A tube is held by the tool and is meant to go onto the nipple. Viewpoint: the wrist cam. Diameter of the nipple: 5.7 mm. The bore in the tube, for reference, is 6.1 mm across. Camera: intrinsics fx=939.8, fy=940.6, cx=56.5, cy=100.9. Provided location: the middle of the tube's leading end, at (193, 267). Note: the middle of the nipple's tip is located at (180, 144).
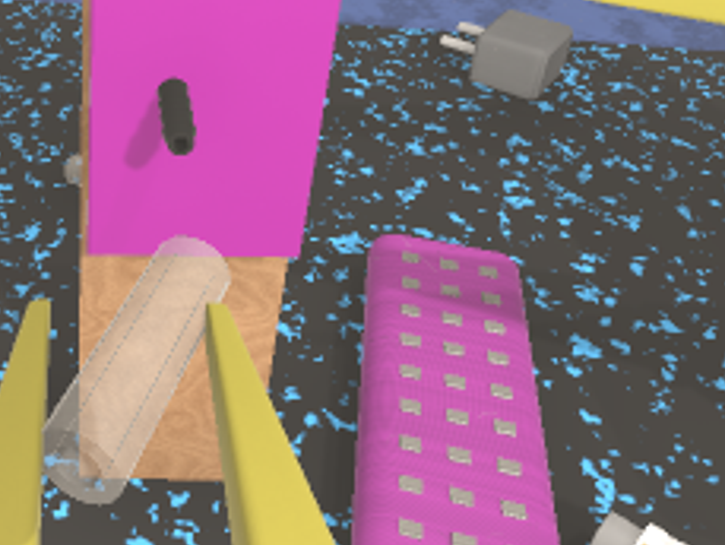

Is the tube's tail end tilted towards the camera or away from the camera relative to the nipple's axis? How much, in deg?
towards, 5°

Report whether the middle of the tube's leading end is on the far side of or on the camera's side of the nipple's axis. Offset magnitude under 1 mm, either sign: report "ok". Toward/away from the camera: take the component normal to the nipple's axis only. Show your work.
Leading end at (193, 267), nipple at (180, 144)
Gap along the axis ≈ 27.3 mm
Pushed straight on, it lands at (177, 156)
Its miss has a component of 11.9 px away from the camera
Scale that way ≈ 5.06 px/mm
Offset = 11.9 / 5.06 = 2.4 mm
Answer: far side
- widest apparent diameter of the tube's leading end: 79 px
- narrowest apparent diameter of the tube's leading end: 56 px
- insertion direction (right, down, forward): [0.03, -0.51, 0.86]
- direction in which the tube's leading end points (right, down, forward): [0.45, -0.45, 0.77]
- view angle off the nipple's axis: 34°
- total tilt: 25°
